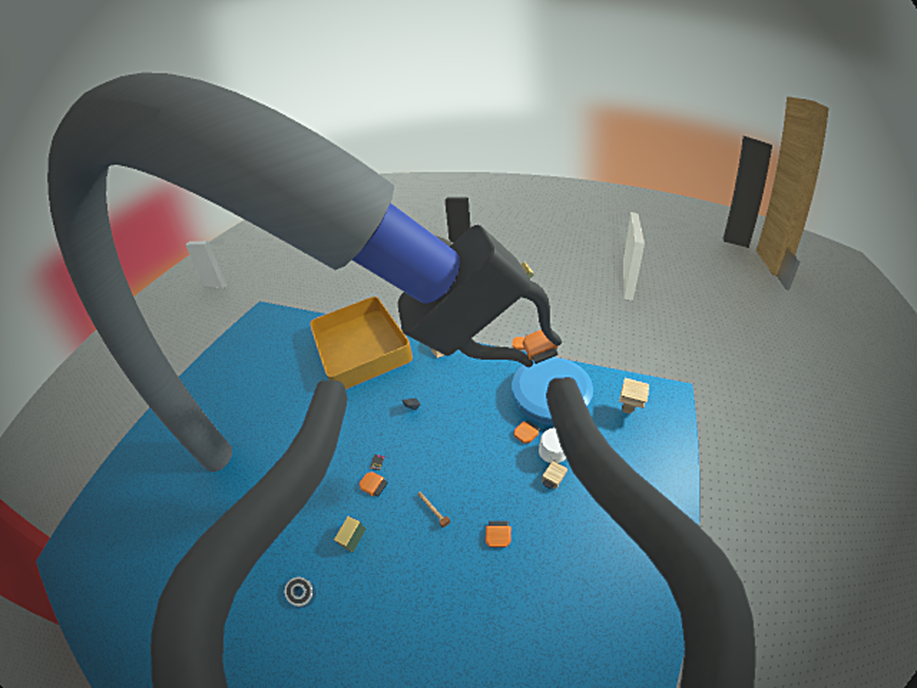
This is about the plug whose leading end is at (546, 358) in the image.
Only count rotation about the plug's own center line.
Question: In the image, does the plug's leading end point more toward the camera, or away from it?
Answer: toward
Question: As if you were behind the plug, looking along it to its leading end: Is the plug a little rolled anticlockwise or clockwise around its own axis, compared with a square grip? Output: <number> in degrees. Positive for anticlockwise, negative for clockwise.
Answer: 26
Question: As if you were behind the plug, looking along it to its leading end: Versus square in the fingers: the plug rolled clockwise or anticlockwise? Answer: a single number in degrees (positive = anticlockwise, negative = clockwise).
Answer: 26
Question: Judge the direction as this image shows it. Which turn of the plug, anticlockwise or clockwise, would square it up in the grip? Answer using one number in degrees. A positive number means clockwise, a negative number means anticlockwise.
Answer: -26
